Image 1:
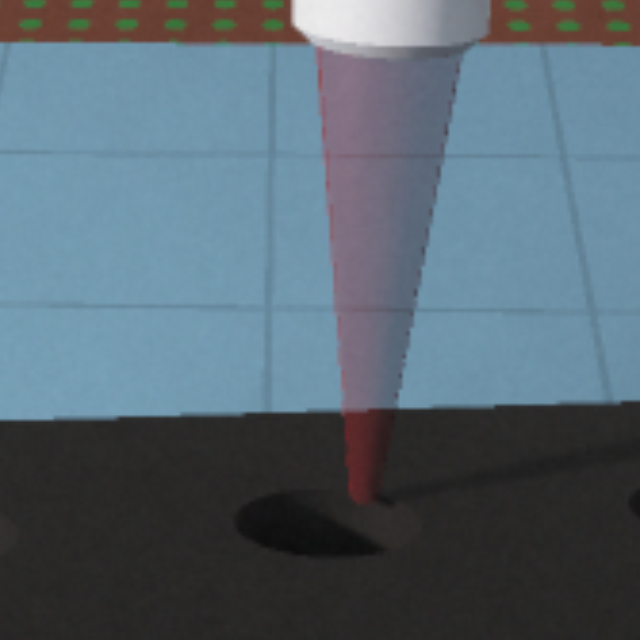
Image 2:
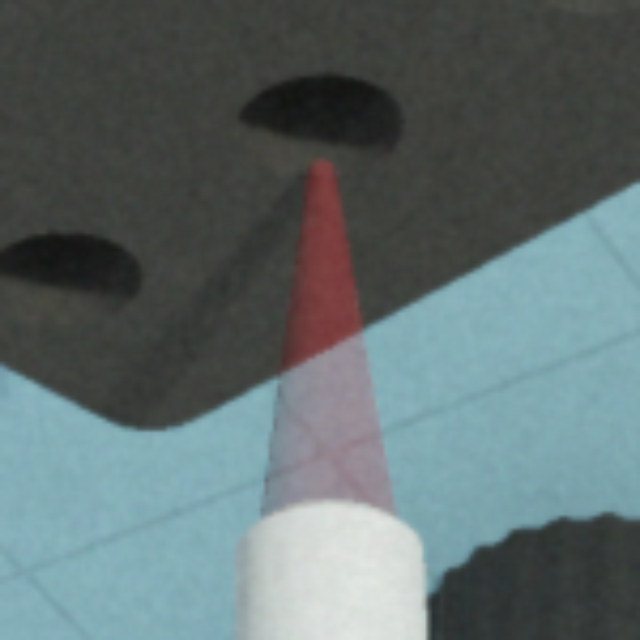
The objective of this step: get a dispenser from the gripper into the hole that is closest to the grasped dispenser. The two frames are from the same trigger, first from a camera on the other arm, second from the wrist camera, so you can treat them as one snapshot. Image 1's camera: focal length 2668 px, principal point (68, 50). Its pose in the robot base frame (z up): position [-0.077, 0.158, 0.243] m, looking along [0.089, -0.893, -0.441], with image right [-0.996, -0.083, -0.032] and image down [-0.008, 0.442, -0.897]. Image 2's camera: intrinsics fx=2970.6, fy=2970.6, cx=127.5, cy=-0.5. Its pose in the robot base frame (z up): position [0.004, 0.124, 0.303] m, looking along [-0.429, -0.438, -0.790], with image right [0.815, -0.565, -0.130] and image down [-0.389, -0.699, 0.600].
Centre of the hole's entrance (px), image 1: (327, 522)
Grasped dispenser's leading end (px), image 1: (364, 498)
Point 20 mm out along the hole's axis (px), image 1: (330, 217)
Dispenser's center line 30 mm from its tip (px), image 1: (389, 48)
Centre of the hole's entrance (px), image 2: (319, 127)
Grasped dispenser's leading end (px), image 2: (320, 168)
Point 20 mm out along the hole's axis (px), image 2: (339, 364)
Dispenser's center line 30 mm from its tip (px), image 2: (328, 534)
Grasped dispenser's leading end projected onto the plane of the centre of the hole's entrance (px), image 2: (320, 166)
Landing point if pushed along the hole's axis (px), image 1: (364, 501)

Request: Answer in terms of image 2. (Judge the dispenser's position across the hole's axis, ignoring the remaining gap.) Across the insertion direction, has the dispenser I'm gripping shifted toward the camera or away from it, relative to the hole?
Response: It has shifted away from the camera.

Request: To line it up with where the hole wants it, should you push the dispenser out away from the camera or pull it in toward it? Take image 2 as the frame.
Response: Pull in

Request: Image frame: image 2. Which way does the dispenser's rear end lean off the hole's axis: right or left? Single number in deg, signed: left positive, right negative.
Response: +3

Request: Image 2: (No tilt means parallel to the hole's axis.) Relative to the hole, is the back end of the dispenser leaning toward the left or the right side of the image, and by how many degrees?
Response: Toward the left side, 3 degrees
